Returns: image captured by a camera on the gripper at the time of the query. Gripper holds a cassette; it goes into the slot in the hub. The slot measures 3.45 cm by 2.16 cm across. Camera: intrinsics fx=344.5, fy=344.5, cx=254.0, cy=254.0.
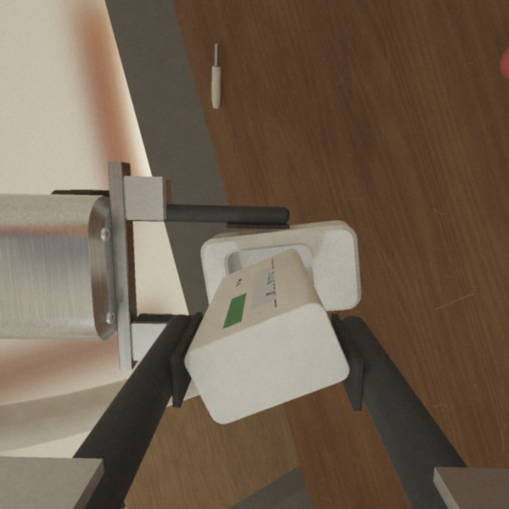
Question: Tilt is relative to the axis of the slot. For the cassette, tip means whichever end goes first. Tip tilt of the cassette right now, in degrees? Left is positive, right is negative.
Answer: +5°
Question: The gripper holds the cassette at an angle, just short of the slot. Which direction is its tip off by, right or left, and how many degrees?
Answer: Left, 5 degrees
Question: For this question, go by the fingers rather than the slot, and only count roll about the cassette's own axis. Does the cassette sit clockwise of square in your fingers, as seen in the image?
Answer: No
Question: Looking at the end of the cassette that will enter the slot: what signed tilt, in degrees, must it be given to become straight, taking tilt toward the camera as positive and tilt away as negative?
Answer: 3°
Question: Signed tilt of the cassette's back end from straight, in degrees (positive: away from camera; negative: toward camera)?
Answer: -3°
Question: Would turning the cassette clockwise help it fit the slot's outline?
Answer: Yes.
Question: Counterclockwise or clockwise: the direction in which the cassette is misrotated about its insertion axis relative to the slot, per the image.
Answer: counterclockwise
